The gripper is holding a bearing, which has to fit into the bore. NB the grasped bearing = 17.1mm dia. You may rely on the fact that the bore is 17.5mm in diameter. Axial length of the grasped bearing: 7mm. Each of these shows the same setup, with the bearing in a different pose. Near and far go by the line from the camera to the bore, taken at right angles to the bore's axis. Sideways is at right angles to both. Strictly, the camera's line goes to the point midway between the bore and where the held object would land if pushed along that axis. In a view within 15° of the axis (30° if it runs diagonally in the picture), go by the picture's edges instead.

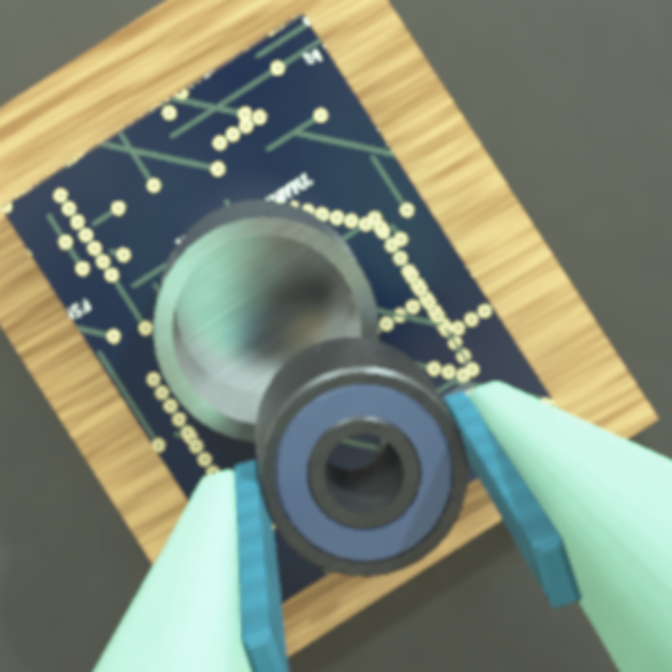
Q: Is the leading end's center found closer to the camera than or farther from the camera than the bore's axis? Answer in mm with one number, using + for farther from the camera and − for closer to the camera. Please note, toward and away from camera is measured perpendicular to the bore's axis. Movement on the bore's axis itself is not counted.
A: 9.6
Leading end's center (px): x=350, y=433
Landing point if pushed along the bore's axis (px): x=345, y=417

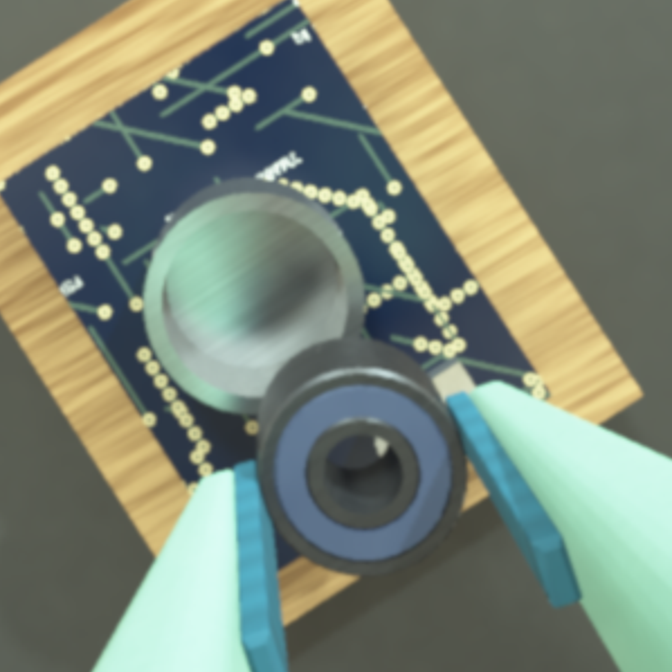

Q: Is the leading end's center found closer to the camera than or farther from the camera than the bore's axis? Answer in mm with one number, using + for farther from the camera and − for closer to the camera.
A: 11.8
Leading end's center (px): x=352, y=432
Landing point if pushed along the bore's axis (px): x=345, y=411

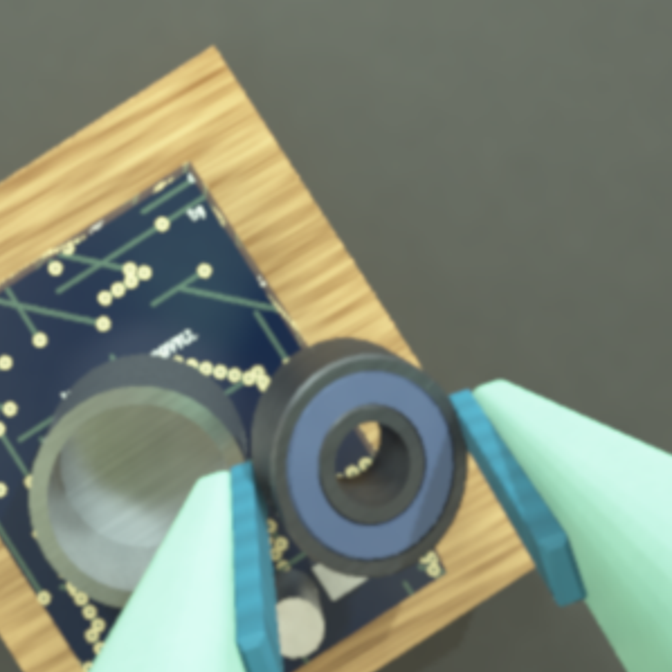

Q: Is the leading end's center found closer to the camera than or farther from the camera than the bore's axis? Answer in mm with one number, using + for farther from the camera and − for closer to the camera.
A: -6.6
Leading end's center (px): x=344, y=437
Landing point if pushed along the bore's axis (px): x=337, y=415

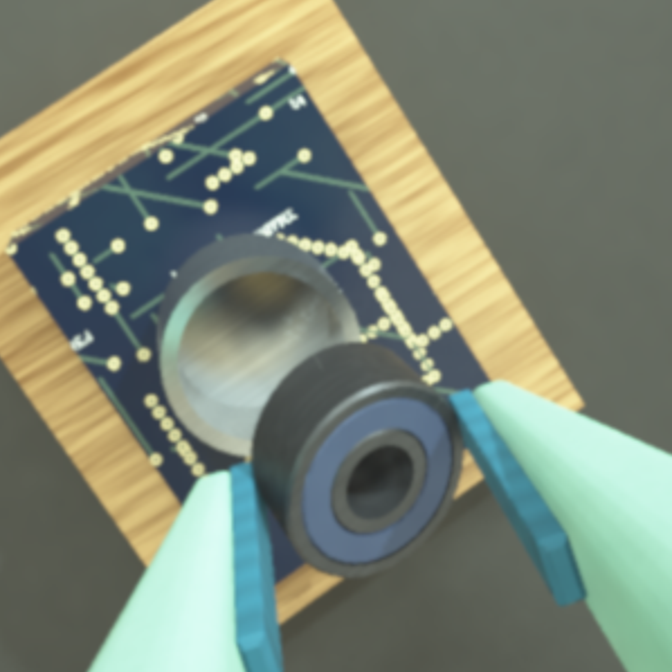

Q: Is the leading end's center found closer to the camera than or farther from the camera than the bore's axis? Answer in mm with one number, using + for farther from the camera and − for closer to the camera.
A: 3.4
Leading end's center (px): x=338, y=432
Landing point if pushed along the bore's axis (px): x=306, y=369

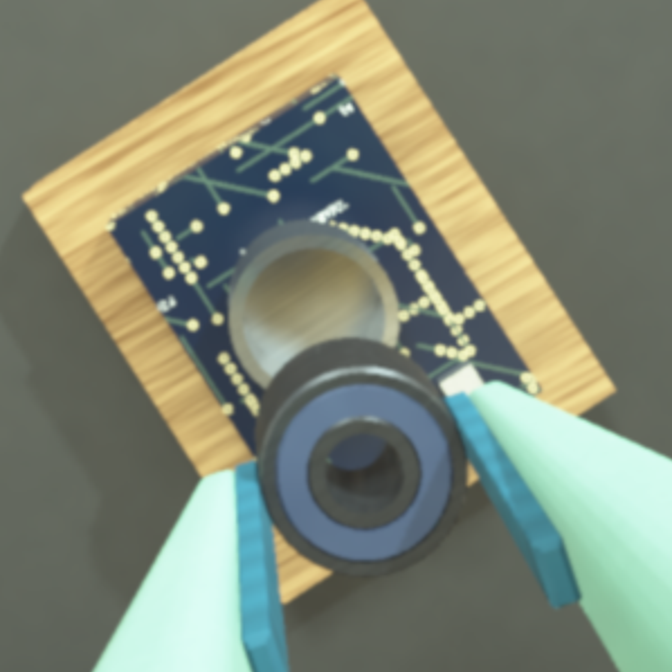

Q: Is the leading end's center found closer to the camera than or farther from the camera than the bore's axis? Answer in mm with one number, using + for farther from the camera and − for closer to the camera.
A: 0.0
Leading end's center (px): x=350, y=433
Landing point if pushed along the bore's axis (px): x=314, y=319

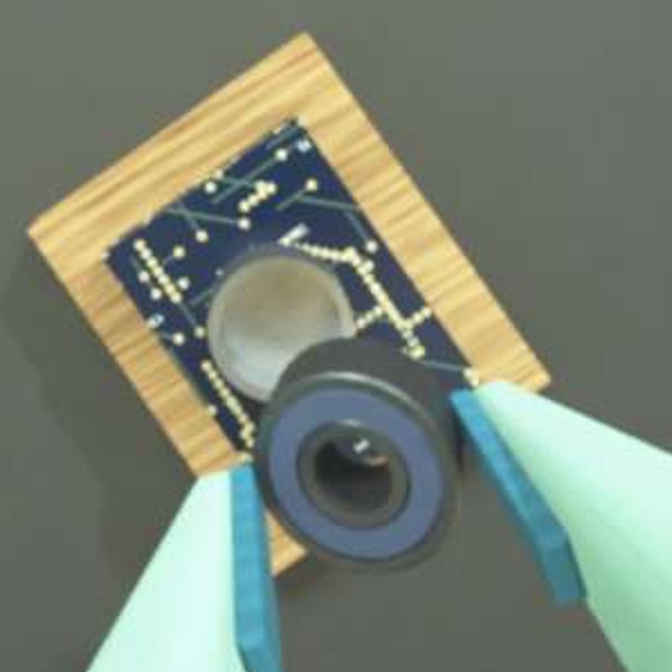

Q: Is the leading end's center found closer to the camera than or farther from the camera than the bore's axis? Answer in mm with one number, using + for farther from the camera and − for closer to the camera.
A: -6.4
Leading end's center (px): x=363, y=429
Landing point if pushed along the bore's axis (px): x=308, y=276

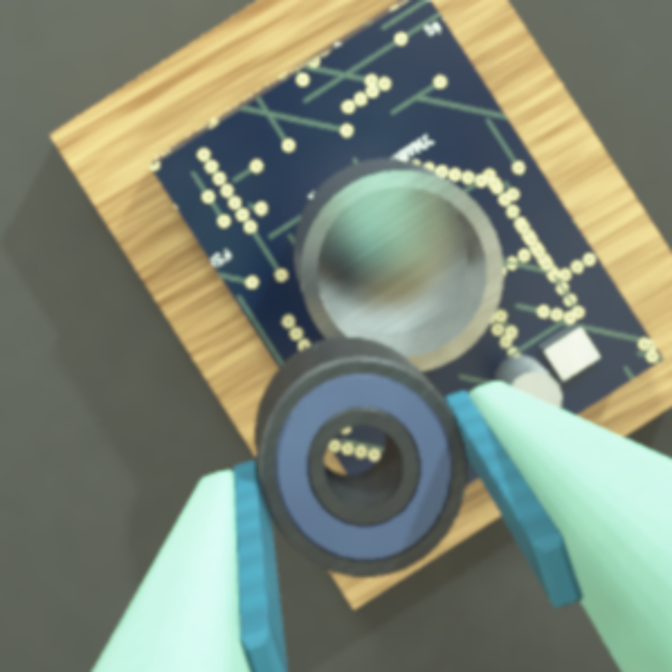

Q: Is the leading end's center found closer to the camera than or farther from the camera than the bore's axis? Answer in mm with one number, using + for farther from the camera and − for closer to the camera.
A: 6.8
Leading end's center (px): x=349, y=436
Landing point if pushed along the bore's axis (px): x=331, y=379

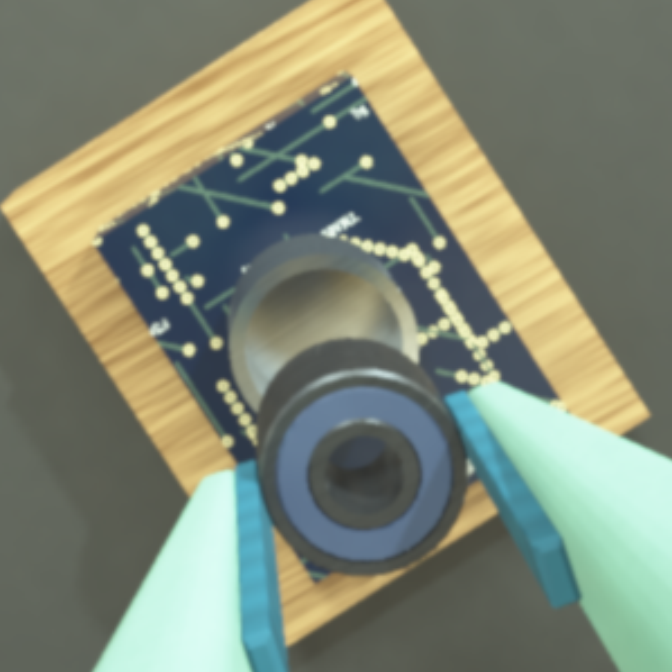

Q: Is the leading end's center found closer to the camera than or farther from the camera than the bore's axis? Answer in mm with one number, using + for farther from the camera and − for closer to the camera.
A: 0.1
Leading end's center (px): x=351, y=432
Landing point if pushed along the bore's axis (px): x=323, y=348
